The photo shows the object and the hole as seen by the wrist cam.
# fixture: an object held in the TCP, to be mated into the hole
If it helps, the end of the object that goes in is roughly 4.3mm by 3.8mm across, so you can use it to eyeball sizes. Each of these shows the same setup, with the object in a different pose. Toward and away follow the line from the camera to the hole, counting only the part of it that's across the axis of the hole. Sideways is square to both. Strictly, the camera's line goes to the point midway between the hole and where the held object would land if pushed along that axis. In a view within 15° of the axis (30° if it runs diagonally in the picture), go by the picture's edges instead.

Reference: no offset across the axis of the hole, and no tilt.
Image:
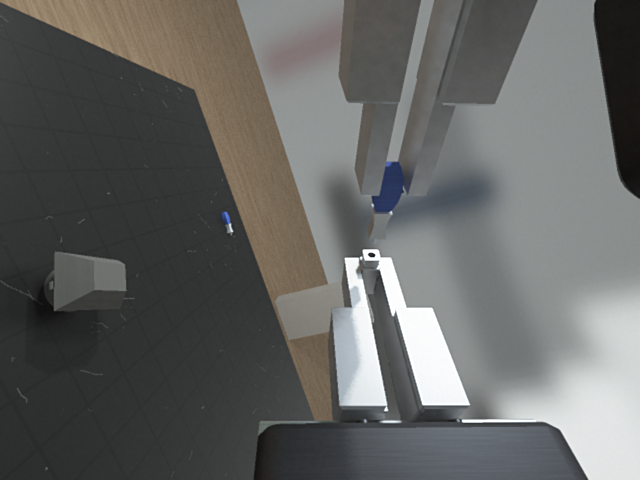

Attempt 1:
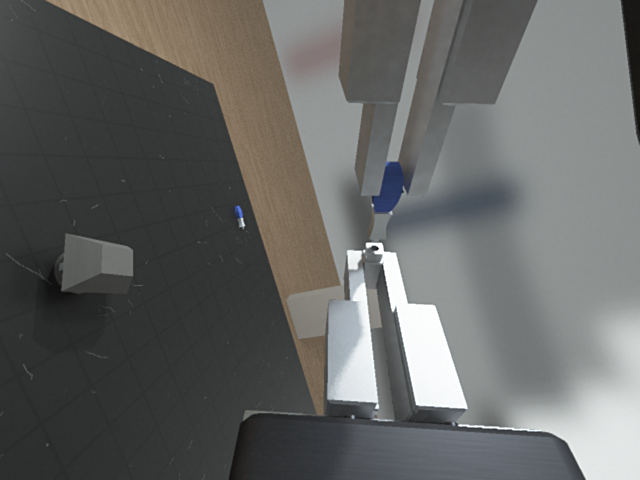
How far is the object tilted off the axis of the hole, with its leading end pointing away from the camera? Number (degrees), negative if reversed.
0.0
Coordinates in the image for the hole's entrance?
(374,248)
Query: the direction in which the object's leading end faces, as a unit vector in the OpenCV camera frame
[-0.03, 0.75, 0.66]
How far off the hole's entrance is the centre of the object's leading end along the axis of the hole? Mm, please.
3 mm

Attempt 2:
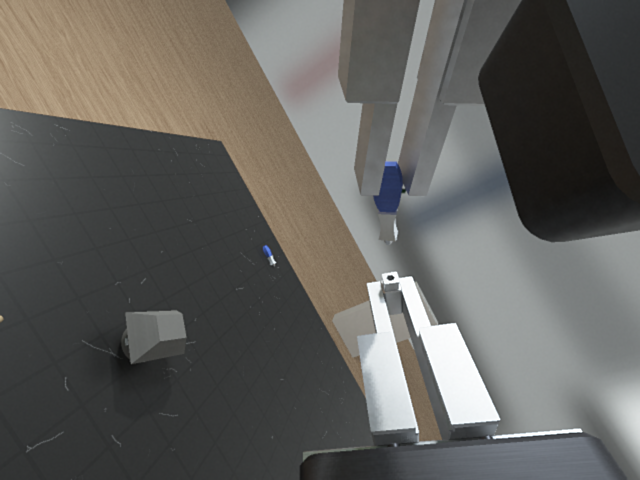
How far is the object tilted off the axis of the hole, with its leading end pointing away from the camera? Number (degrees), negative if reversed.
-0.5
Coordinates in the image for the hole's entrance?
(390,277)
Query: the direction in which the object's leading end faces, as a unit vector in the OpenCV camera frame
[0.16, 0.77, 0.61]
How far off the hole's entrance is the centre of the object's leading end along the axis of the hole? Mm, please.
27 mm

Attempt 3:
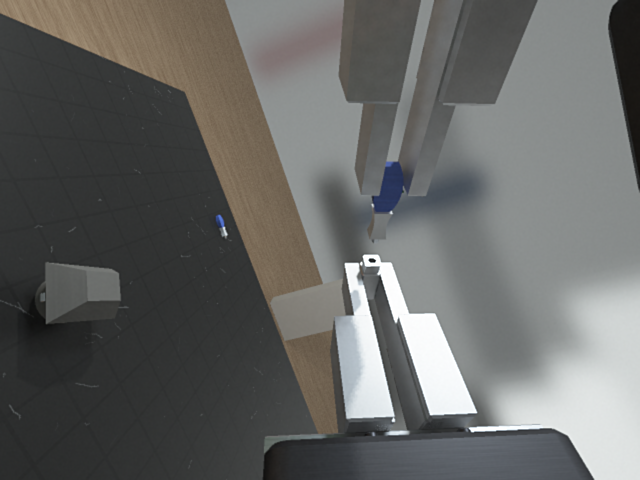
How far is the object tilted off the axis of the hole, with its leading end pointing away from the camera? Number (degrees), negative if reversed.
0.1
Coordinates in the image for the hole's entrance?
(372,260)
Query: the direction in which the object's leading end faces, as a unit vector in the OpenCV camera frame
[-0.02, 0.75, 0.66]
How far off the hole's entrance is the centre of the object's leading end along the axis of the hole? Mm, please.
11 mm

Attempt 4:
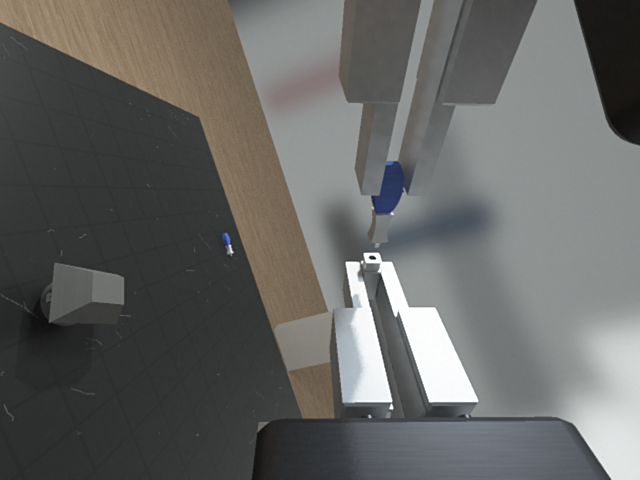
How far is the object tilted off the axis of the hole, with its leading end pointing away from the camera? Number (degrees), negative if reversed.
0.0
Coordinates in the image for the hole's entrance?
(372,257)
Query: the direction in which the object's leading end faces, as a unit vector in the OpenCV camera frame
[-0.02, 0.81, 0.59]
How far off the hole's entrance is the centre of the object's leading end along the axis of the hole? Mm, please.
11 mm

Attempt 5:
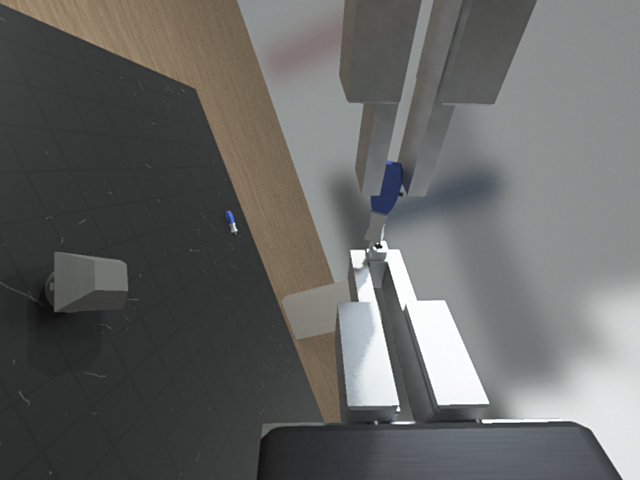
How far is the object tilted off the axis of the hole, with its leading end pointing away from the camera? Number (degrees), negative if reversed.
-6.0
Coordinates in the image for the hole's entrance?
(378,246)
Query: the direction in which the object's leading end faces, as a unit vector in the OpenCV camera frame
[-0.08, 0.80, 0.59]
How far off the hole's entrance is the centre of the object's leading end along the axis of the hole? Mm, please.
1 mm

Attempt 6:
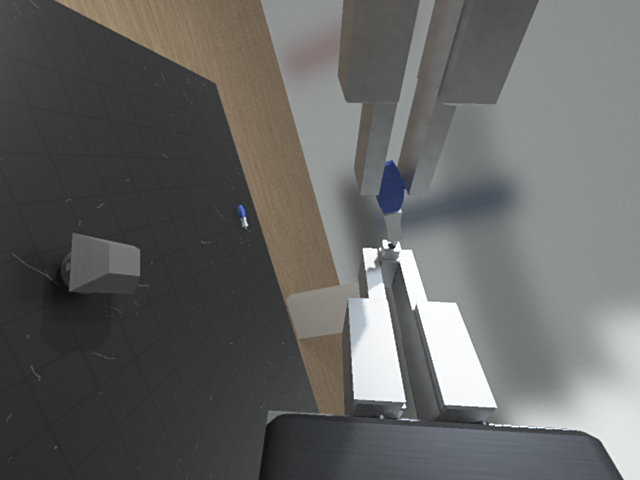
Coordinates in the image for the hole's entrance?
(391,245)
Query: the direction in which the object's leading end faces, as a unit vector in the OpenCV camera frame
[0.25, 0.78, 0.57]
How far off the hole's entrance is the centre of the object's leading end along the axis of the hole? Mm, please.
2 mm

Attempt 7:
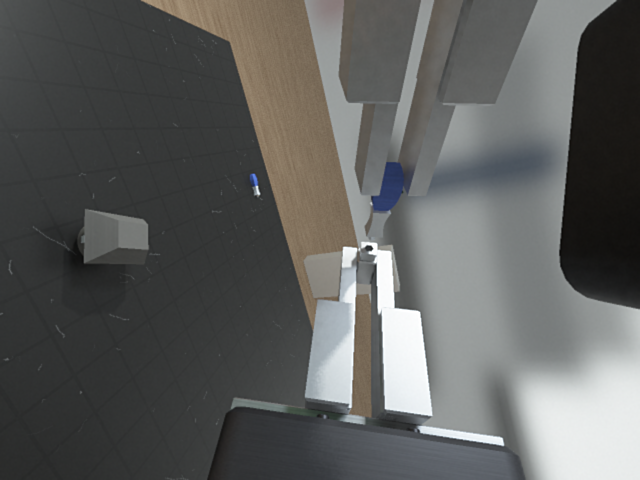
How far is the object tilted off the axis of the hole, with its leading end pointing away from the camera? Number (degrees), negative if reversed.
-5.0
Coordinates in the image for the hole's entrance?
(369,248)
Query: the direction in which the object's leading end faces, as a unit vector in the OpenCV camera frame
[-0.06, 0.71, 0.70]
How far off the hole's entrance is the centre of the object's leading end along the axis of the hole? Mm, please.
4 mm
